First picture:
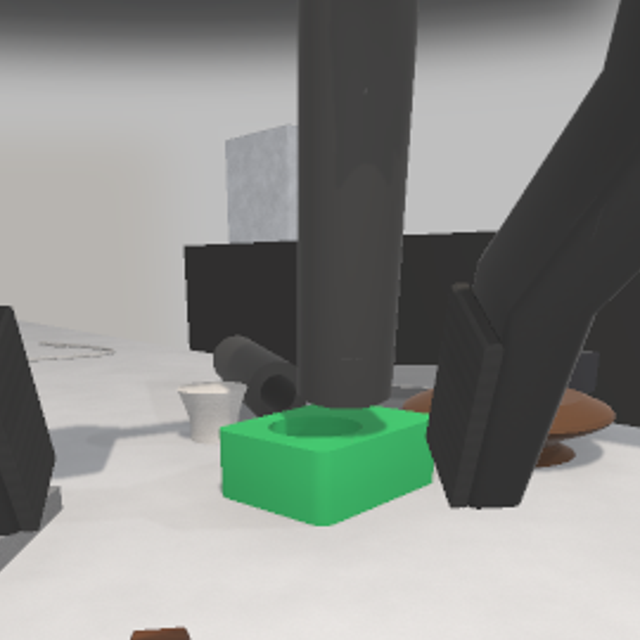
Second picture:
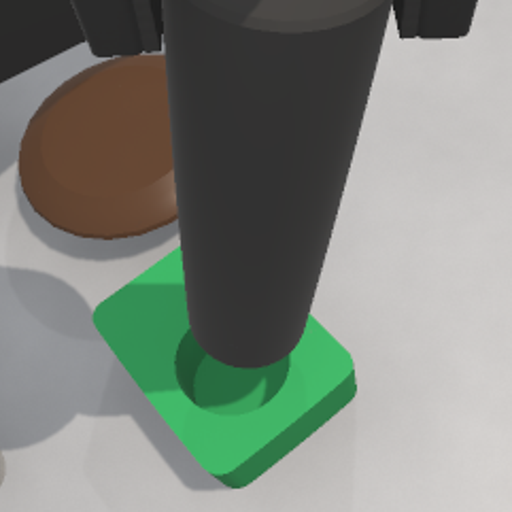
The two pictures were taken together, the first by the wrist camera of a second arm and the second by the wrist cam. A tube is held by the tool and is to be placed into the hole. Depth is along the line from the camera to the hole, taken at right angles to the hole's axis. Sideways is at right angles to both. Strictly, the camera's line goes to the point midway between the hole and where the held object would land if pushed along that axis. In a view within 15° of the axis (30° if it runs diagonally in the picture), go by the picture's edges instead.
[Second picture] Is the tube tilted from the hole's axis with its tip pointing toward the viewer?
no
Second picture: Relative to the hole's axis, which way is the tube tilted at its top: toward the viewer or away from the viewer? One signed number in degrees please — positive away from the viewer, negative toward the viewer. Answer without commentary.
-6
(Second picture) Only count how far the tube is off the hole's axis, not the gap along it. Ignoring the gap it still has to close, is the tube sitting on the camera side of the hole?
No
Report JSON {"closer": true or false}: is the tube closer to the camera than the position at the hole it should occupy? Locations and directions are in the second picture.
{"closer": false}
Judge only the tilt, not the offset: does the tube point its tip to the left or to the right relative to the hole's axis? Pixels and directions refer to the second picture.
left
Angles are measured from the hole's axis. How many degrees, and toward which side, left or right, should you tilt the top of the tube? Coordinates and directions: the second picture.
10 degrees, left
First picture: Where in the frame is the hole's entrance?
(315, 426)
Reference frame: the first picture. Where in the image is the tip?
(344, 390)
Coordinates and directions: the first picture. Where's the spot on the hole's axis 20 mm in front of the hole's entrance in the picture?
(314, 369)
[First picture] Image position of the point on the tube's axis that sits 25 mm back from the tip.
(346, 318)
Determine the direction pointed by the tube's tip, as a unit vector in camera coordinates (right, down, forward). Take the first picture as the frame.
[0.03, 0.86, 0.50]
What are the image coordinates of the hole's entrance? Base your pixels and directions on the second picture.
(231, 360)
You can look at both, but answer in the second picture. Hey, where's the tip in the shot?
(247, 313)
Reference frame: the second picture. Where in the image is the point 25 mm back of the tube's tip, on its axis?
(250, 276)
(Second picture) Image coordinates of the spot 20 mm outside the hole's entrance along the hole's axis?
(217, 336)
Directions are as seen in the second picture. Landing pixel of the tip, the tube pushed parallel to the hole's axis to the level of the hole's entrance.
(255, 331)
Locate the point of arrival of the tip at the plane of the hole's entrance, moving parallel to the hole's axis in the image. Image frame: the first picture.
(343, 429)
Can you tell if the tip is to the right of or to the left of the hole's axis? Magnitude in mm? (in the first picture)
10.1 mm right
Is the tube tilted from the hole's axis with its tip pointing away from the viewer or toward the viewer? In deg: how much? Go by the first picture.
12 degrees away
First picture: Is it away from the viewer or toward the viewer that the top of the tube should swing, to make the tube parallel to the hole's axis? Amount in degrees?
12 degrees away
